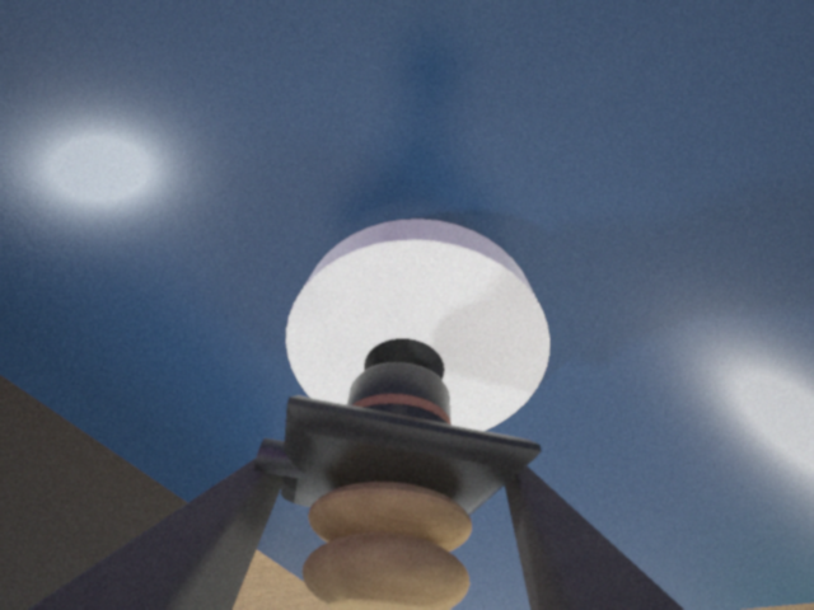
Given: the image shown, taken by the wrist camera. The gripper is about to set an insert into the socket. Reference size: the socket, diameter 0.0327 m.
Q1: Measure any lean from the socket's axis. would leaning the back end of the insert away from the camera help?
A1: no
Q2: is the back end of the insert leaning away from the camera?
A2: yes
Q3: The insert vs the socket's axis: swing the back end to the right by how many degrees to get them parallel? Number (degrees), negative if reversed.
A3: -1
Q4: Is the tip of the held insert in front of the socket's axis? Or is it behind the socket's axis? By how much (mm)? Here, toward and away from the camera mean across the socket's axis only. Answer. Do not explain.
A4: in front, 13.3 mm
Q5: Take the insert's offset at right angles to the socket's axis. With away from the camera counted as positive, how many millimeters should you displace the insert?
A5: 13.3 mm
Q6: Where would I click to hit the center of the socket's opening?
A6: [404, 370]
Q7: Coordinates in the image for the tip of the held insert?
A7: [399, 393]
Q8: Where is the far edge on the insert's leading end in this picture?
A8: [397, 418]
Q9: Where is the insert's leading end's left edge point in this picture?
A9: [353, 389]
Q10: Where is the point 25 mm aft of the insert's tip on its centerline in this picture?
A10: [393, 472]
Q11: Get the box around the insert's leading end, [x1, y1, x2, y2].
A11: [353, 362, 447, 418]
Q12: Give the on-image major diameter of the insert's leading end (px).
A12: 94 px
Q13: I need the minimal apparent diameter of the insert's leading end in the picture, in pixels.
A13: 55 px
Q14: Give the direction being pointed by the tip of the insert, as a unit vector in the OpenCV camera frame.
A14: [0.05, -0.65, 0.76]
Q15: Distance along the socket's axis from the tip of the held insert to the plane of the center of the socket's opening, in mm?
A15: 24.8 mm
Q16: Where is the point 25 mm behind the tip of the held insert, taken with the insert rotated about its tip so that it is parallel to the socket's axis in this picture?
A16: [393, 465]
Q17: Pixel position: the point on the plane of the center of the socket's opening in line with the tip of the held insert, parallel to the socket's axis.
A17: [404, 344]
